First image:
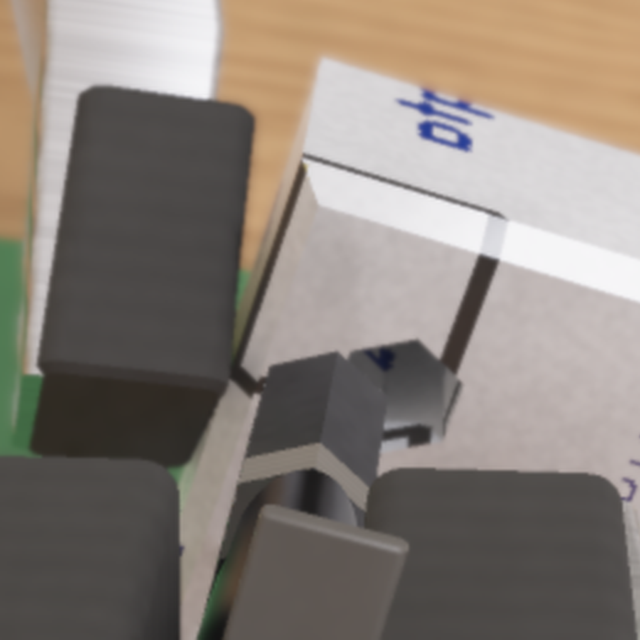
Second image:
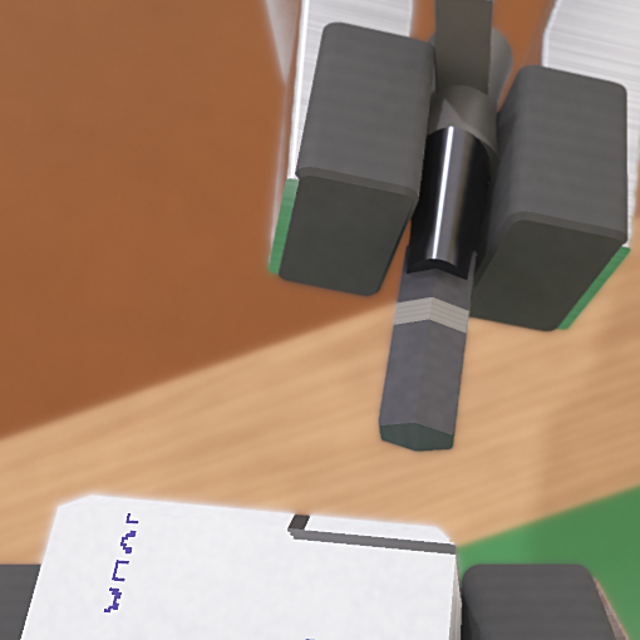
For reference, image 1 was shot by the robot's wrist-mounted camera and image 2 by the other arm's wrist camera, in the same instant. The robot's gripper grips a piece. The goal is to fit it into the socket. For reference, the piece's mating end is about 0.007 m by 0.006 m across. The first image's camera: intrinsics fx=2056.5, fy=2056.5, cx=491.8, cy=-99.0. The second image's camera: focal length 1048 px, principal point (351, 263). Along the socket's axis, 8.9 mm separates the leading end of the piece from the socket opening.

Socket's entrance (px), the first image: (396, 396)
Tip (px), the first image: (320, 408)
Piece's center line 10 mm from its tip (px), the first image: (297, 523)
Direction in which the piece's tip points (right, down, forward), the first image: [0.02, -0.28, 0.96]
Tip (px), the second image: (415, 438)
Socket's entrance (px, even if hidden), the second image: (347, 555)
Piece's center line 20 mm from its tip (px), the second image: (445, 225)
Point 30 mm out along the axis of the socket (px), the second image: (390, 234)
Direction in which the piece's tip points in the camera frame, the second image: [-0.16, 0.86, -0.49]
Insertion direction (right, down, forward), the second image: [-0.13, 0.85, -0.51]
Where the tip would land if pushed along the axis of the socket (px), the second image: (404, 548)
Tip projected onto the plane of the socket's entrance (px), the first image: (332, 320)

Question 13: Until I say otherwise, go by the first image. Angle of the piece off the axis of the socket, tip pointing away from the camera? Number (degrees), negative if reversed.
1

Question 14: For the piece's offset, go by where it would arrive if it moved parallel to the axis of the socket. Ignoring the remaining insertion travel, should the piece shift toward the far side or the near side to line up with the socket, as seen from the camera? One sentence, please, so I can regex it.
It should shift toward the far side.

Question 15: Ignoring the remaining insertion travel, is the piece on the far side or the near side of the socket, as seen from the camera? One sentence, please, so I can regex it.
It is on the near side.

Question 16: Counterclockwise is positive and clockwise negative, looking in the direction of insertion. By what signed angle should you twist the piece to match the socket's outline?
-3°

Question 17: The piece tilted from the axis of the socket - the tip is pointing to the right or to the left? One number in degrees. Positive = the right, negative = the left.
2

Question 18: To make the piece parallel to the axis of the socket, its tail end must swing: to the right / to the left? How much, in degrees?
2° right
